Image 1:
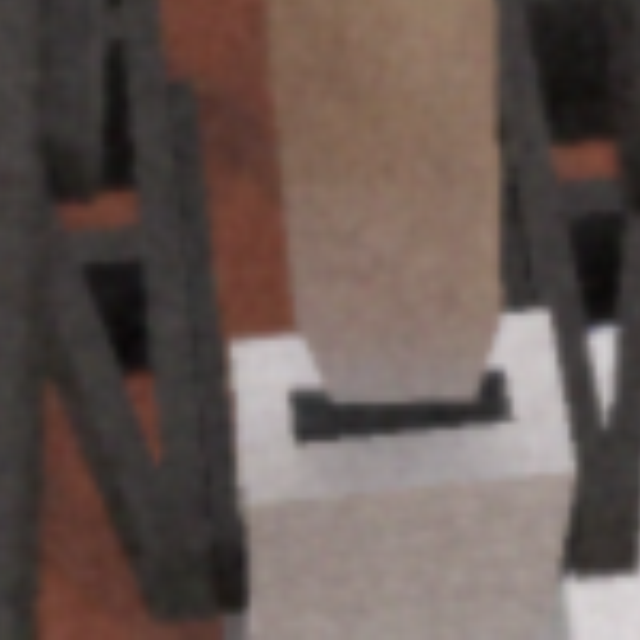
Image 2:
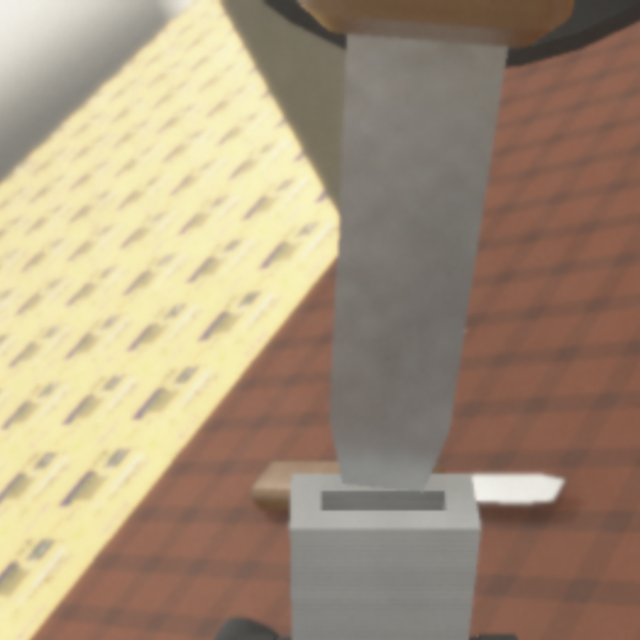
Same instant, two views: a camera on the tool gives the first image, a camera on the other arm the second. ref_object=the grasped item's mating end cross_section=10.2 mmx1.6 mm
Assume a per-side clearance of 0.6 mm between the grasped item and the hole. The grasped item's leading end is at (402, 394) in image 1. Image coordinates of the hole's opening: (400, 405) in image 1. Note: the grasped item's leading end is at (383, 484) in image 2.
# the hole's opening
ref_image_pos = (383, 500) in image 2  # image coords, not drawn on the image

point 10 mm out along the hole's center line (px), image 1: (404, 329)
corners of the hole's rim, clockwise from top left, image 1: (287, 389), (505, 366), (514, 421), (294, 444)
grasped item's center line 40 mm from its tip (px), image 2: (426, 49)
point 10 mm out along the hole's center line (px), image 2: (387, 406)
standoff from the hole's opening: 1.7 mm
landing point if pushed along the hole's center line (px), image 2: (382, 500)
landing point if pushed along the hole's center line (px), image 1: (402, 406)
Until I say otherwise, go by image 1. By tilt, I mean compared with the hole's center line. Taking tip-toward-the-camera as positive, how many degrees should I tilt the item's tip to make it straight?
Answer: -9 degrees
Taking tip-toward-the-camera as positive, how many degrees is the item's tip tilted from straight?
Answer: 9 degrees
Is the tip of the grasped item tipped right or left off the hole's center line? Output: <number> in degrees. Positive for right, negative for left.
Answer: 3
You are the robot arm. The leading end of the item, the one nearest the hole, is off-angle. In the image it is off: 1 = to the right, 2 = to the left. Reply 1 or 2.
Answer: 1
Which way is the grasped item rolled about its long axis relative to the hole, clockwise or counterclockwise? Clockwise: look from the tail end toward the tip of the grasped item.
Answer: clockwise
